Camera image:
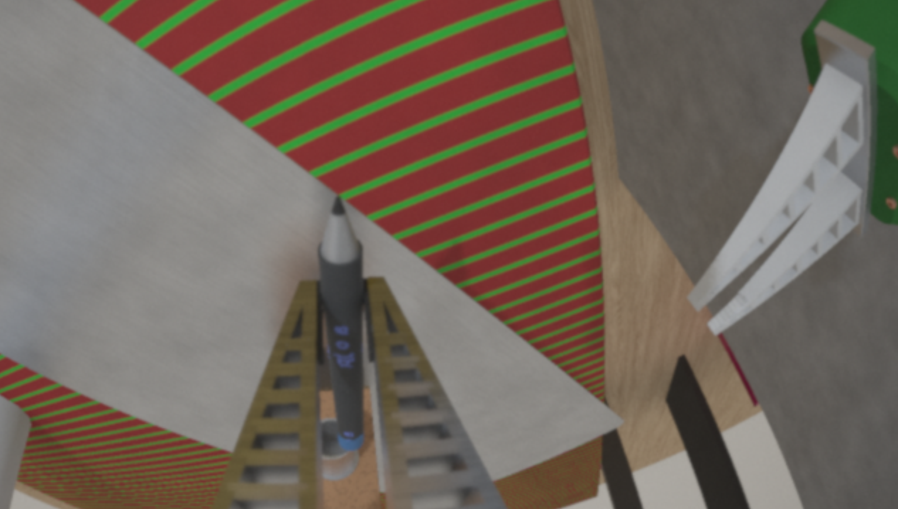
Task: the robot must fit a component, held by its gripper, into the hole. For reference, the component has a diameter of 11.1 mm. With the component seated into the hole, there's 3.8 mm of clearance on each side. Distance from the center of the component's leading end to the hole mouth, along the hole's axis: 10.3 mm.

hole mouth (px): (330, 438)
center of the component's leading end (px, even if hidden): (351, 440)
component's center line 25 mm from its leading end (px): (349, 417)
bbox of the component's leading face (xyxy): [341, 431, 361, 449]
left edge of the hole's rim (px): (311, 439)
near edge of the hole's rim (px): (332, 456)
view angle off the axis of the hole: 23°
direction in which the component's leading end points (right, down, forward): [0.00, 0.72, 0.69]
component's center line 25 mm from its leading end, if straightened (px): (349, 417)
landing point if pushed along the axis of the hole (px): (351, 448)
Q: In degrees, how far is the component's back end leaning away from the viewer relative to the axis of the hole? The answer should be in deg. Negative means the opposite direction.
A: 0
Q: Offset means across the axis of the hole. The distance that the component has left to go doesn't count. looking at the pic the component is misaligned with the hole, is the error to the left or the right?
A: to the right
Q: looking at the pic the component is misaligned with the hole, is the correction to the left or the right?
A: to the left
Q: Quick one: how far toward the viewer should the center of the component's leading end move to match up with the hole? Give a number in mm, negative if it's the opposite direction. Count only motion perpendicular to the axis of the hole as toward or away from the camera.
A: -6.6
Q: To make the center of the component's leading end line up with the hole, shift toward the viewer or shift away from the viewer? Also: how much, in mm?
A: away, 6.6 mm
